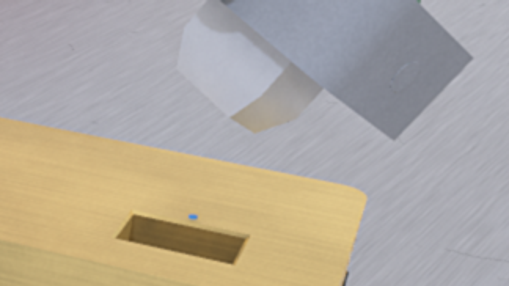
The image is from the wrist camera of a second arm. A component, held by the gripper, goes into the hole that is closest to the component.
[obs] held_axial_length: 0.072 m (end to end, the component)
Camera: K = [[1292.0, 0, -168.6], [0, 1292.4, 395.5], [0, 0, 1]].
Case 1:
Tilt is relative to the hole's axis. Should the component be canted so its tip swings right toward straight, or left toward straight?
Right
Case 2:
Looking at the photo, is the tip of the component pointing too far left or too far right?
It's pointing too far left.
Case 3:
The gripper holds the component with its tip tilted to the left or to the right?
The tip is tilted to the left.
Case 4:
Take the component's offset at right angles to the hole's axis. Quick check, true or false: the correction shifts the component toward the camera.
True
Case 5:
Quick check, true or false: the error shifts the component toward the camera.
False
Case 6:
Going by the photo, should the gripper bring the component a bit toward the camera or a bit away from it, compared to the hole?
A bit toward the camera, 2 mm.
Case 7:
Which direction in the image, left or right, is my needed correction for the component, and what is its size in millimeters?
Left, 1 mm
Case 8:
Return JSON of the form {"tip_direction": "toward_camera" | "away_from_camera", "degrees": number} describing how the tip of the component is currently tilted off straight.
{"tip_direction": "toward_camera", "degrees": 11}
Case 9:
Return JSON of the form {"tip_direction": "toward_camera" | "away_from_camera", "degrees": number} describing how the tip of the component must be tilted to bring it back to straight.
{"tip_direction": "away_from_camera", "degrees": 11}
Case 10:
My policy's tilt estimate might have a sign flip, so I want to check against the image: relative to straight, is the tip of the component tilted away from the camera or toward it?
The tip is tilted toward the camera.
